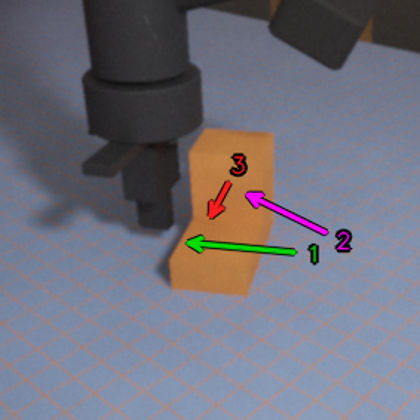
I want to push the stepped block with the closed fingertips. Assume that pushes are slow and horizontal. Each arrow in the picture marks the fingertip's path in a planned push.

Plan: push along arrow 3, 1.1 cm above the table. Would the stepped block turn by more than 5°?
Yes.

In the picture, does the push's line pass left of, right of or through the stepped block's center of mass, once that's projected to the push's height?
Left of it

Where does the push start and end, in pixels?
From [228, 183] to [211, 215]
